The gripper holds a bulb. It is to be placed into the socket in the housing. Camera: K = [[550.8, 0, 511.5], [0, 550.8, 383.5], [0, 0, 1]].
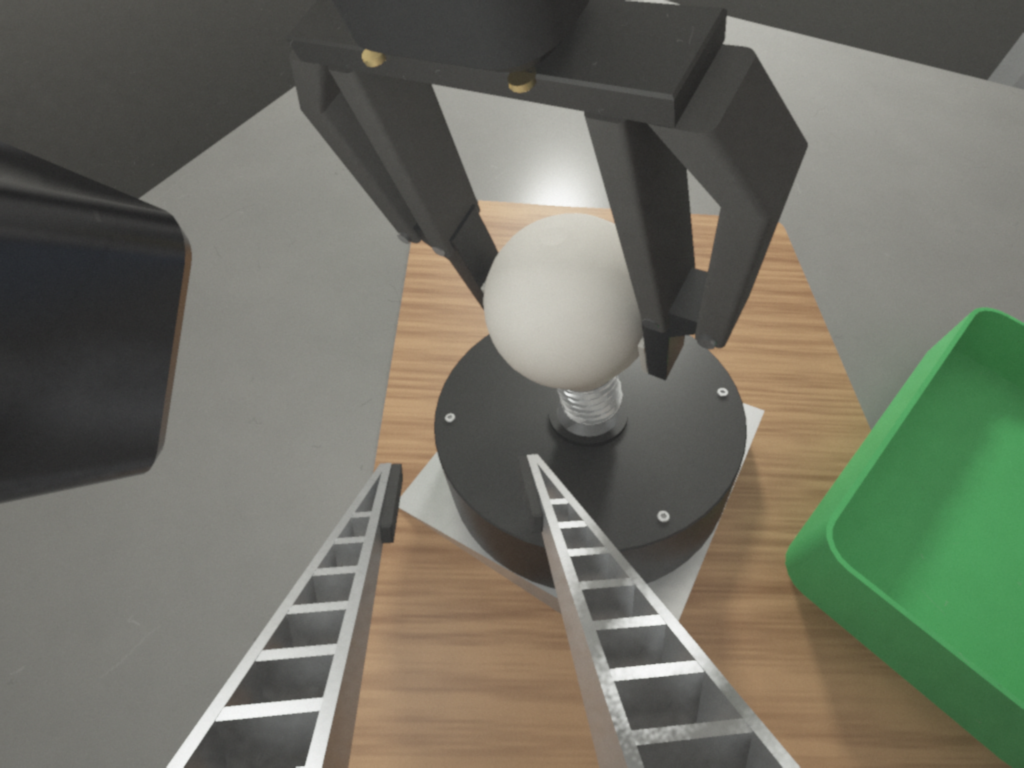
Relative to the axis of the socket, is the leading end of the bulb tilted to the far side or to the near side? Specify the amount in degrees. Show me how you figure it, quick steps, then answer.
Leading end at (592, 401)
50 mm back along its center line: (574, 322)
If it were straight, that would be at (594, 312)
The difference has a component of 8.4 px to the near side
At about 1.92 px/mm, that's 8.4 / 1.92 = 4.4 mm
Its back end leans asin(4.4 / 50) = 5° that way, so its leading end points to the far side
=> 5° to the far side
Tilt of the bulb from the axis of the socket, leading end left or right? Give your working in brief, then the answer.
Leading end at (592, 401)
50 mm back along its center line: (574, 322)
If it were straight, that would be at (594, 312)
The difference has a component of 19.8 px left
At about 2.84 px/mm, that's 19.8 / 2.84 = 7.0 mm
Its back end leans asin(7.0 / 50) = 8° that way, so its leading end points right
=> right
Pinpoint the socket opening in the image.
(588, 410)
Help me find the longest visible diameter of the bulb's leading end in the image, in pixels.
56
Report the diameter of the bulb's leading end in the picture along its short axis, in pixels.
45
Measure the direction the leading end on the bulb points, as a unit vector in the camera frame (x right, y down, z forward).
[0.24, 0.58, 0.78]
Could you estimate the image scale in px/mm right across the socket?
2.3
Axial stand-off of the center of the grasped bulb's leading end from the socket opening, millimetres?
7.3 mm
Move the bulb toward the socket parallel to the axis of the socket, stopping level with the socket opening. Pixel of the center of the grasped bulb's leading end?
(591, 411)
